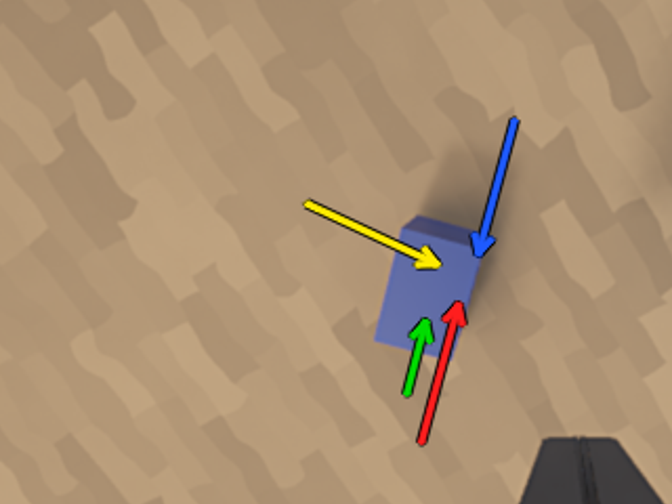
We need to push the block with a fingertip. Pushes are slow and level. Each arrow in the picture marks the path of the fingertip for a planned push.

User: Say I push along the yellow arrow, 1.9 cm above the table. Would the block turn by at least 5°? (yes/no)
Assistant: yes
